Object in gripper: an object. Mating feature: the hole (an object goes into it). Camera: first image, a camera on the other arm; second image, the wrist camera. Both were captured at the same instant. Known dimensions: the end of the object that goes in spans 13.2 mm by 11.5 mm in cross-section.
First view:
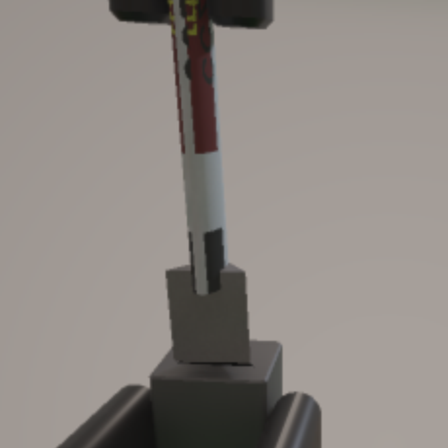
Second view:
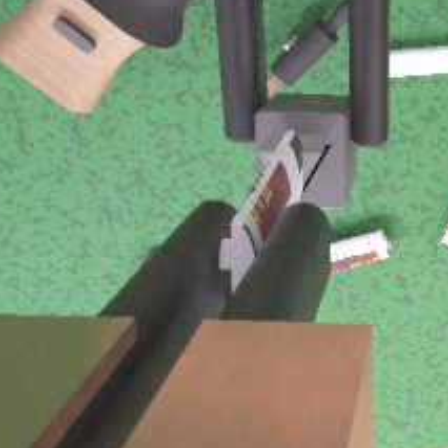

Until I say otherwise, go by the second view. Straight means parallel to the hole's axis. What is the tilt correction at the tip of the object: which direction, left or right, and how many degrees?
Right, 1.7°
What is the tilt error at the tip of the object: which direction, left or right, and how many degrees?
Left, 1.7°
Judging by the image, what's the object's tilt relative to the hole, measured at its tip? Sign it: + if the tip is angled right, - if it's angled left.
-1.7°
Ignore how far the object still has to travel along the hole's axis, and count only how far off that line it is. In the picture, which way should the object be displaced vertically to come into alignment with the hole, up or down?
Down
